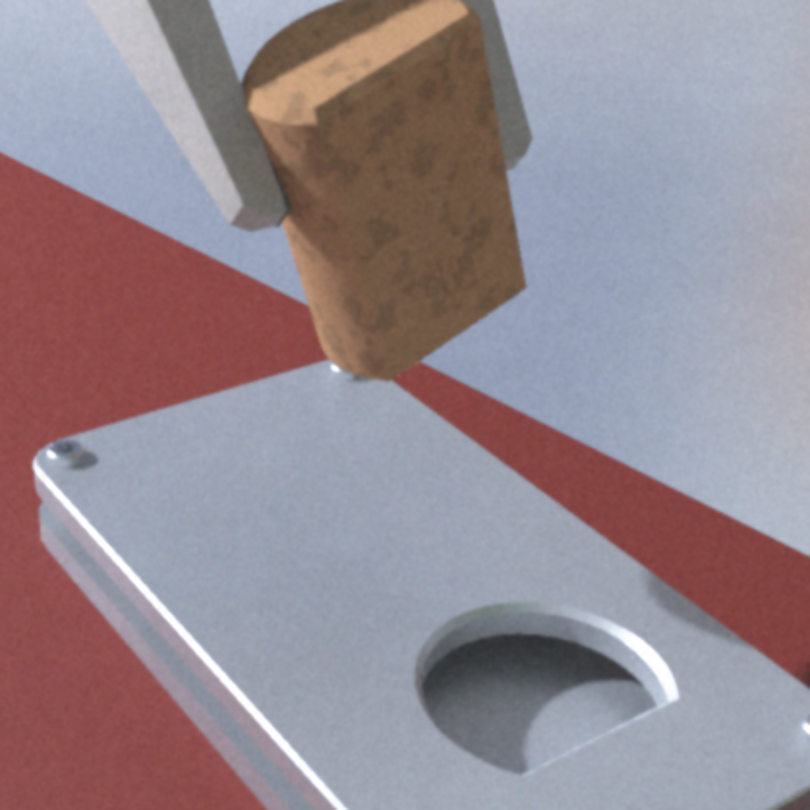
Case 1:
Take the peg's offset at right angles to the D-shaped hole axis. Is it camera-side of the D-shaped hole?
No.

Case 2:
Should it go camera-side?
Yes.

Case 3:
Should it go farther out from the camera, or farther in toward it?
Farther in toward the camera, 33 mm.

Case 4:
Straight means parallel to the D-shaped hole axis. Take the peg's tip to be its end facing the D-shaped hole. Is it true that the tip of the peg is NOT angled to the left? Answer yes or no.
yes

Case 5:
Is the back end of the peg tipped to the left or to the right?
left

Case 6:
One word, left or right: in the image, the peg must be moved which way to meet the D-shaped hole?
right

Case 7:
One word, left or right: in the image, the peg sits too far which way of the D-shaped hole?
left

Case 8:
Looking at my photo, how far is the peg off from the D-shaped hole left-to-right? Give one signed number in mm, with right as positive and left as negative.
-23 mm

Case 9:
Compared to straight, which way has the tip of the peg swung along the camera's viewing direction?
Away from the camera
